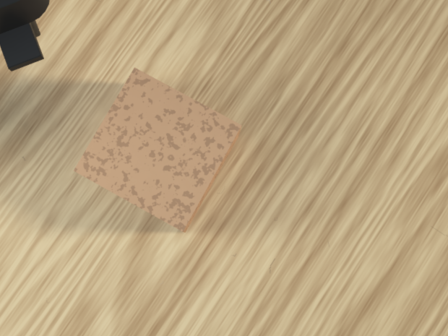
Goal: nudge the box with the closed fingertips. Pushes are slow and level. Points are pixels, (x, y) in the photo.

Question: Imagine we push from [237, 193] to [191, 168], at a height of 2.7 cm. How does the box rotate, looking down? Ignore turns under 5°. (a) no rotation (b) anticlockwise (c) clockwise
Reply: a

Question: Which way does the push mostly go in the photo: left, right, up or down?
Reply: left
